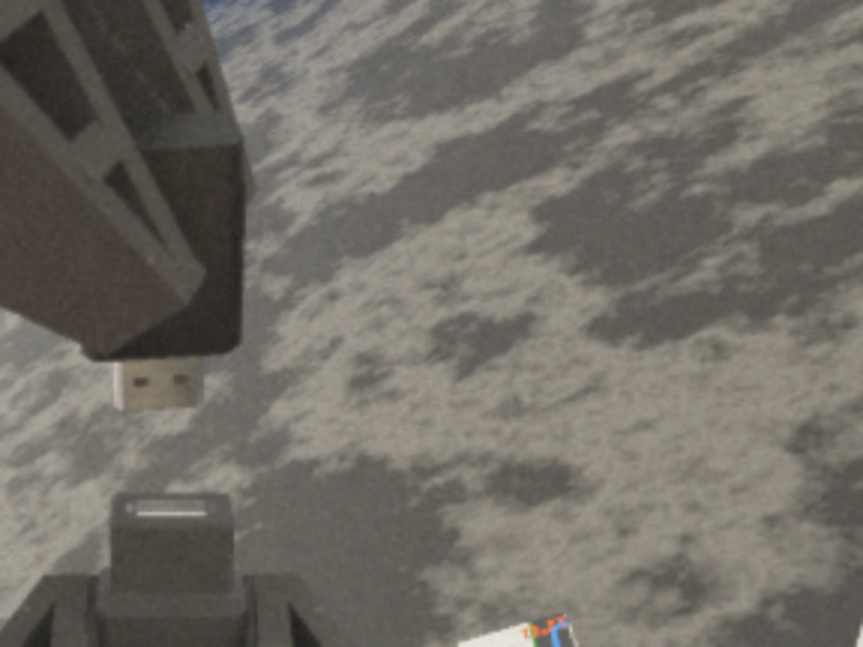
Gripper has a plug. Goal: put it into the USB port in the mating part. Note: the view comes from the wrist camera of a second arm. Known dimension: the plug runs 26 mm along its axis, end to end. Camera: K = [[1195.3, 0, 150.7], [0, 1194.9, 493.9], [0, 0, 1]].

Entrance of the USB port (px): (171, 507)
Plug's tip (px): (159, 404)
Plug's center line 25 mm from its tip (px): (154, 143)
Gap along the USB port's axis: 10.7 mm
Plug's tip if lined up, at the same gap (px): (171, 409)
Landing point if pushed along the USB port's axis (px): (160, 501)
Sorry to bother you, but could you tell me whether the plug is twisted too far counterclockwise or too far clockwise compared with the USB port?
Counterclockwise
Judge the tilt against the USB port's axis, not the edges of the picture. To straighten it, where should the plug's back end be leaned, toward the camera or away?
It should be leaned away from the camera.
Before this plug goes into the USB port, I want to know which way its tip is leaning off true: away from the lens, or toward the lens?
Away from the lens
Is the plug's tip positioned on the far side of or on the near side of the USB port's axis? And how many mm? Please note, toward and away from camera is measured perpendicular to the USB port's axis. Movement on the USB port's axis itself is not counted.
Far side, 1.2 mm
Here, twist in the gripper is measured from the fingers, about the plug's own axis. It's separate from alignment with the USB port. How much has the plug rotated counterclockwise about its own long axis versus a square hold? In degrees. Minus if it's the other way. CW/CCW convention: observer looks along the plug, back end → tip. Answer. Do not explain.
23
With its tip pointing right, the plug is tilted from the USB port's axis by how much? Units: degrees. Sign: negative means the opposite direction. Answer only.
1
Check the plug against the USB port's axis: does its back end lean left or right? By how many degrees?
Left, 1°
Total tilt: 6°
